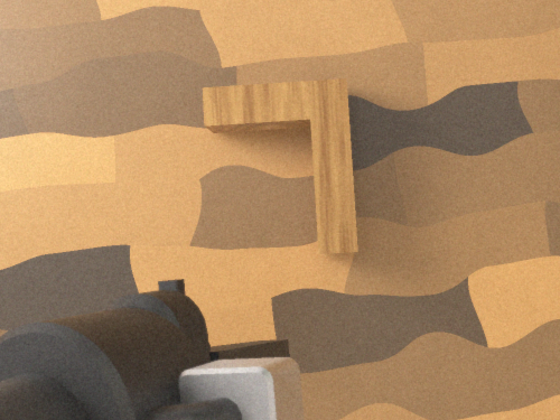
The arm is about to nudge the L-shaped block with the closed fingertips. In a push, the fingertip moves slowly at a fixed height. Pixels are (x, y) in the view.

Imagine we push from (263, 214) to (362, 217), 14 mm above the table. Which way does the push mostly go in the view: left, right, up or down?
right

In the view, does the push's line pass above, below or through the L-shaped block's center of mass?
Below it

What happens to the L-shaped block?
It slides, and turns counterclockwise by about 25° (seen from above).
